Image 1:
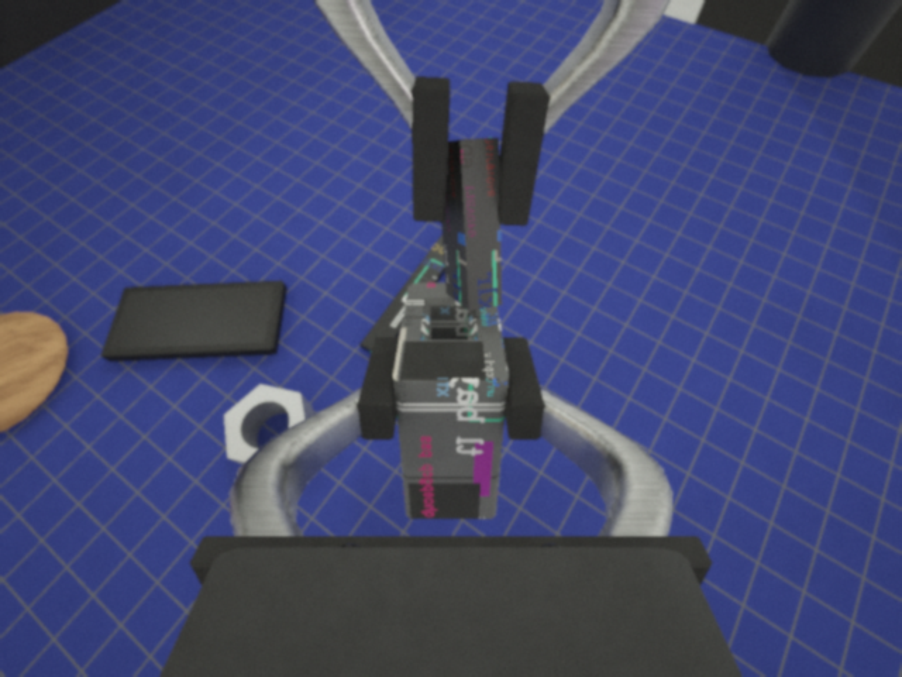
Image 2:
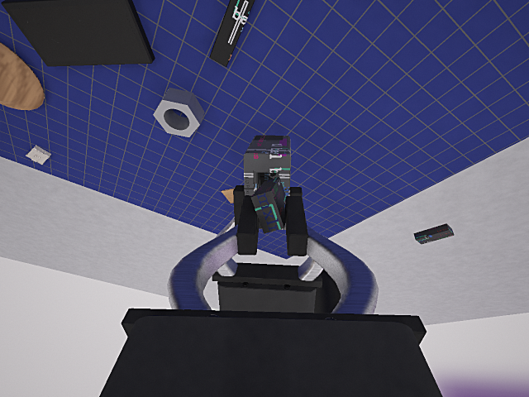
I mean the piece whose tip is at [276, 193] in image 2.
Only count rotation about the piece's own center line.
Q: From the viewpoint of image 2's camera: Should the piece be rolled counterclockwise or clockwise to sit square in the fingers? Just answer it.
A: Clockwise
